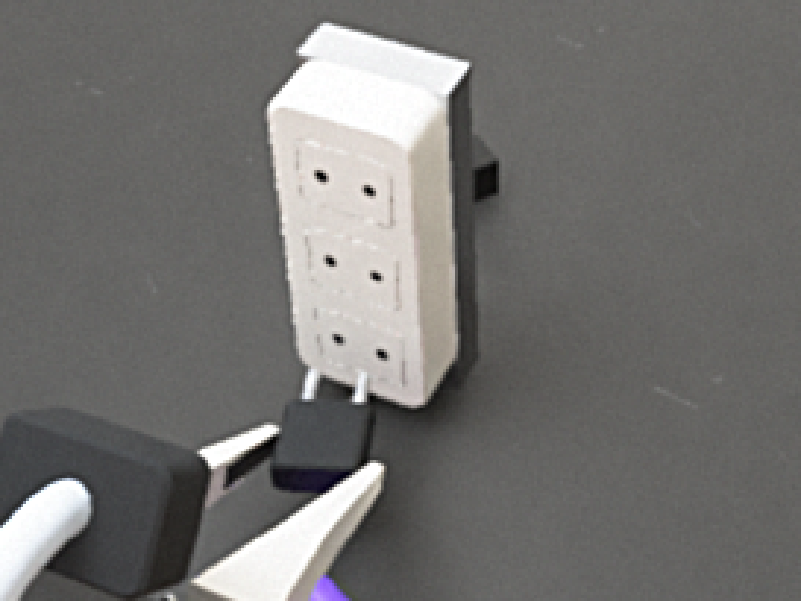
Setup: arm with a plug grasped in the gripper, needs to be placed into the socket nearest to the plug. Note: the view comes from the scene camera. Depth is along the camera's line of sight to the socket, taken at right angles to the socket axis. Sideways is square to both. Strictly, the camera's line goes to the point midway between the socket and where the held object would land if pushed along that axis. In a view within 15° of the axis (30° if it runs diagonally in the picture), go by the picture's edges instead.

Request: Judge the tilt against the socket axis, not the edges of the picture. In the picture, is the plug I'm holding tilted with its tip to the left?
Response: Yes

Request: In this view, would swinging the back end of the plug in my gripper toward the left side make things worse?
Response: No

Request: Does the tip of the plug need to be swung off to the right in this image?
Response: Yes.
